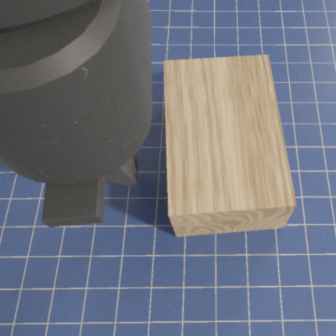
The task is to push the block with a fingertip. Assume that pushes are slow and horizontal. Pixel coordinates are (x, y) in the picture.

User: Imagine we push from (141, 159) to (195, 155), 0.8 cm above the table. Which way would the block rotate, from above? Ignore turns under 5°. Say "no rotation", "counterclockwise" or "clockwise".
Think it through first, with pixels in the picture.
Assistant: In the picture, it goes mostly right.
The center of mass is at (223, 144). Projected to the push's height, it's at (222, 152).
The push's line passes through the center of mass.
Pushing right, through the center of mass, slides it with almost no turn.
Answer: no rotation
